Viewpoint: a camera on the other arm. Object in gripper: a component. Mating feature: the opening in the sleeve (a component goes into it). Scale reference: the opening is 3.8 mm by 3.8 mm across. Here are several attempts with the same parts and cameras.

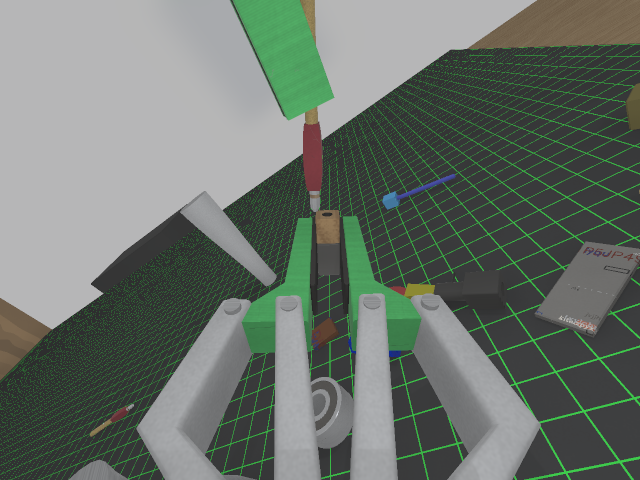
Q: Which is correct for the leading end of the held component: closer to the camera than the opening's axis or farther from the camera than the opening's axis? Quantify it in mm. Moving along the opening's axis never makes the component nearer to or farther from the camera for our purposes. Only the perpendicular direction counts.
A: 3.4 mm farther
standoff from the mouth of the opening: 0.2 mm

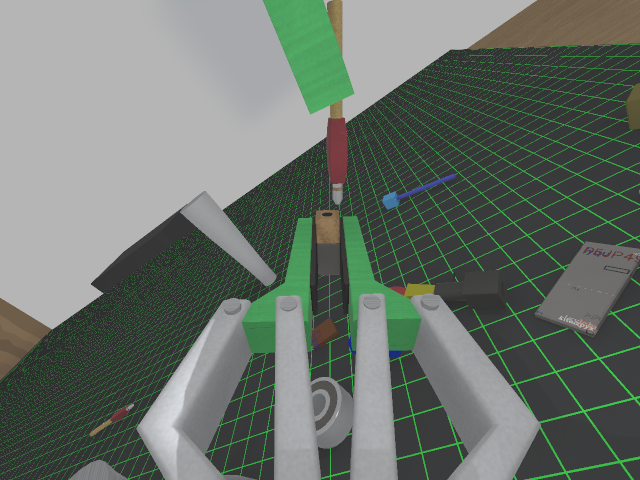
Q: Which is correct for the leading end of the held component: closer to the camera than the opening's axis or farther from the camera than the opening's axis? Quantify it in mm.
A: 8.3 mm farther
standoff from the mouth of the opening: 0.8 mm

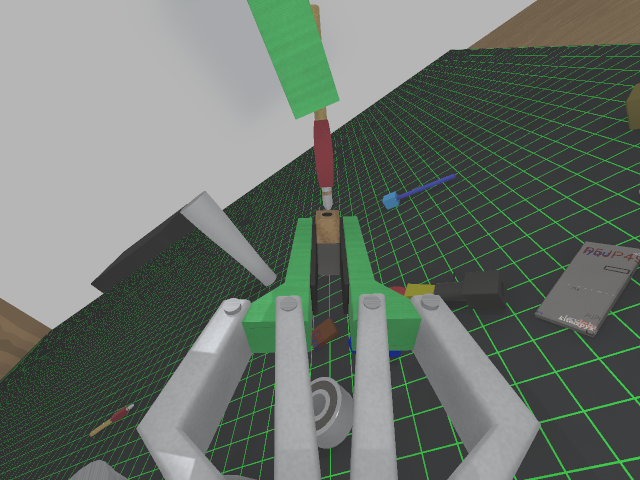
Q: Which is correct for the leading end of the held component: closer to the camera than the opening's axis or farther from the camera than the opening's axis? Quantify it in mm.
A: 3.2 mm farther
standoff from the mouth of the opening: 0.7 mm

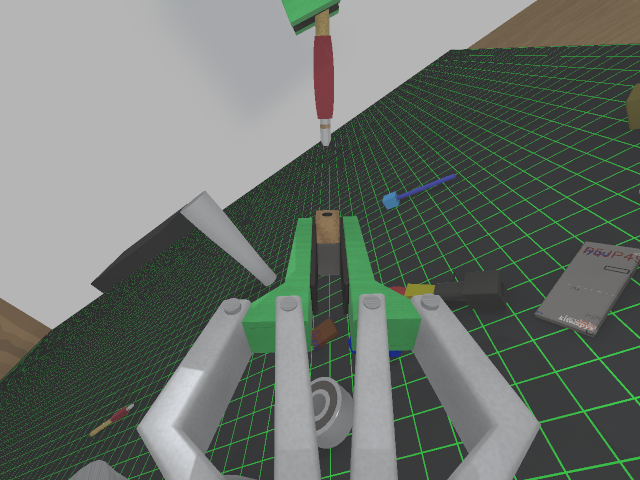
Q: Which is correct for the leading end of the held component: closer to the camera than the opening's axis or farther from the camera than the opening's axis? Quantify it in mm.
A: 4.2 mm farther
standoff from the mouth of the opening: 23.3 mm

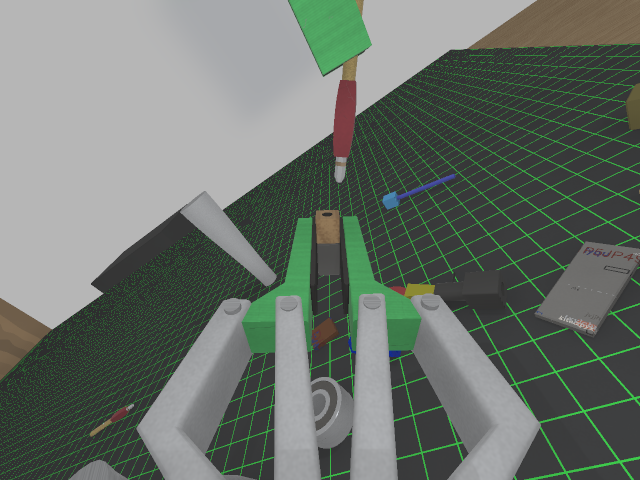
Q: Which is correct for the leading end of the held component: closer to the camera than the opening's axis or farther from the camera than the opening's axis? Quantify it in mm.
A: 0.3 mm farther
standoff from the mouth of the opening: 11.8 mm
